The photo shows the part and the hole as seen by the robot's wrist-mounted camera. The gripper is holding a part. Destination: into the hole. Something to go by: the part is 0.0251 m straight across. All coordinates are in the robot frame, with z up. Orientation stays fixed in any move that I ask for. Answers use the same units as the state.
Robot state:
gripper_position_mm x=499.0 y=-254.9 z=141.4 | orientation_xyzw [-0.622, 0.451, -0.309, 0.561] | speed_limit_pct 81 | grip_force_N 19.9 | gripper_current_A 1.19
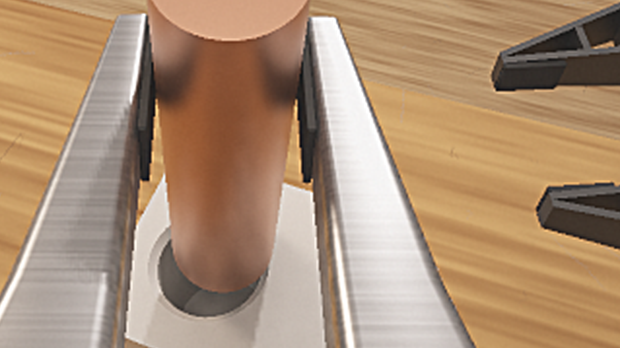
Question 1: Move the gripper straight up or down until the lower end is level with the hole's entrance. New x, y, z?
x=499.0 y=-254.9 z=137.6
